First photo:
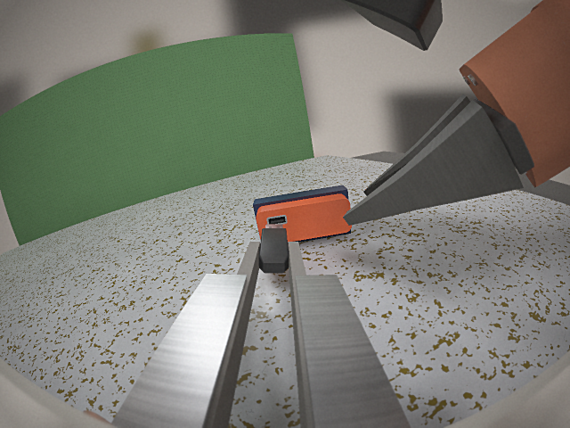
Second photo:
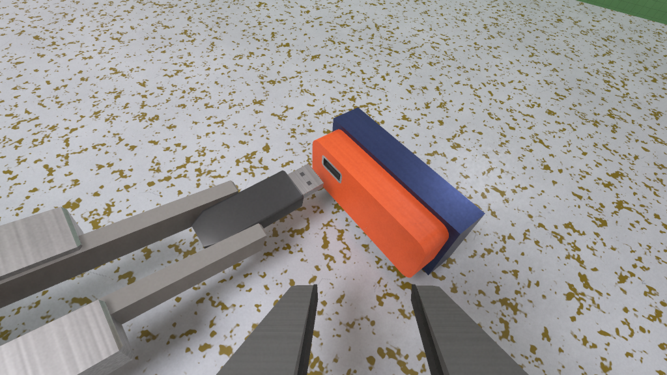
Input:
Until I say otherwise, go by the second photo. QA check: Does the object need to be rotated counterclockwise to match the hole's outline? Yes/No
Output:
Yes
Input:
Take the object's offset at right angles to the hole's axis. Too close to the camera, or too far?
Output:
Too far.
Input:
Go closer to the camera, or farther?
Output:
Closer.
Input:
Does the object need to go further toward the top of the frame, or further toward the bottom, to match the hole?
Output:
Further toward the bottom
